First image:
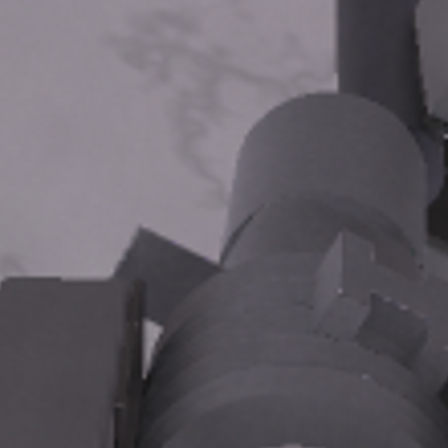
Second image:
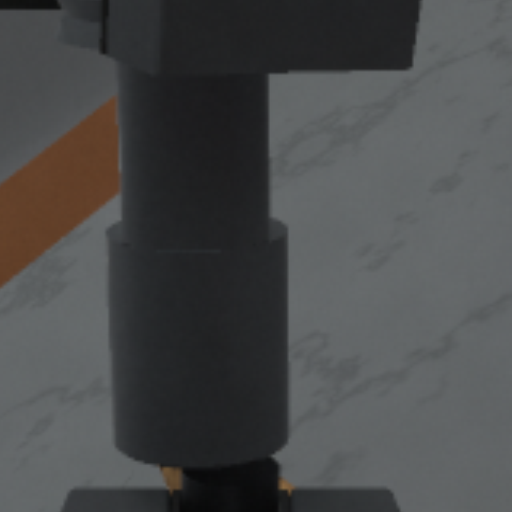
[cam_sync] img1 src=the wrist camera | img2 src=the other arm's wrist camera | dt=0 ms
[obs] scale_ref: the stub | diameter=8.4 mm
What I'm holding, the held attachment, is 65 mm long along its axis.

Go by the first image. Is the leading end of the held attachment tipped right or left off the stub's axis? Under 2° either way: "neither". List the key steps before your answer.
Leading end at (330, 178)
30 mm back along its center line: (312, 363)
If it were straight, that would be at (334, 367)
The difference has a component of 22.1 px left
At about 14.47 px/mm, that's 22.1 / 14.47 = 1.5 mm
Its back end leans asin(1.5 / 30) = 3° that way, so its leading end points right
So: Right
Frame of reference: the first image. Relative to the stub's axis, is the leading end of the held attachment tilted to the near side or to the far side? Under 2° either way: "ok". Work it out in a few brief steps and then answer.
If it were straight, the held attachment would be seen about 26° from end-on
It's seen about 25° from end-on
Its back end leans 26 - 25 = 1° to the near side, so its leading end points to the far side
So: ok
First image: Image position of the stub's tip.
(392, 171)
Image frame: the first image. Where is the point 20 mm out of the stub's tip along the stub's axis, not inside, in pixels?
(400, 291)
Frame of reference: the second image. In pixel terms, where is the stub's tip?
(230, 467)
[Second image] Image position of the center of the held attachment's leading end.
(201, 440)
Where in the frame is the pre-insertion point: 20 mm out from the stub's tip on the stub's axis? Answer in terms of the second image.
(230, 237)
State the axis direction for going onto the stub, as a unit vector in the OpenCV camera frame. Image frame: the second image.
[0.00, 0.92, 0.38]
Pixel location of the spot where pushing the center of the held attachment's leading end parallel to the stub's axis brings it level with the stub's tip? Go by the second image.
(201, 448)
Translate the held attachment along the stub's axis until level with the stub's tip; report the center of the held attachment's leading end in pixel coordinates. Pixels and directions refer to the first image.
(330, 174)
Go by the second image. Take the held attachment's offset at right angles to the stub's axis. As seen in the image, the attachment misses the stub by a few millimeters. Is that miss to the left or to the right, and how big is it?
To the left, 2.5 mm
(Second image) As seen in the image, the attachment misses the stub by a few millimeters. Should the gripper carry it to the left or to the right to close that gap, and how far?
To the right, 2.5 mm
